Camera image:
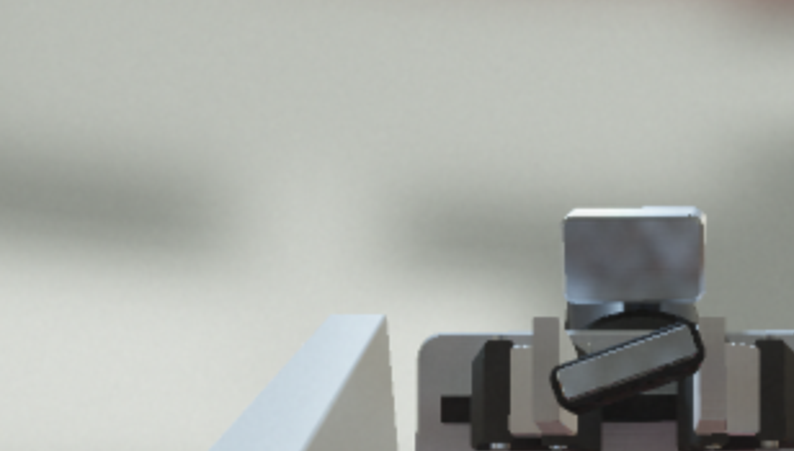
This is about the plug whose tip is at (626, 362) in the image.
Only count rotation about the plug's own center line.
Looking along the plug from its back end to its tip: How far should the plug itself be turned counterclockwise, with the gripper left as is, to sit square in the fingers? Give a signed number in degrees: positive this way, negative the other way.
+19

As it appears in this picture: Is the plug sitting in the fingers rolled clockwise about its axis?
no
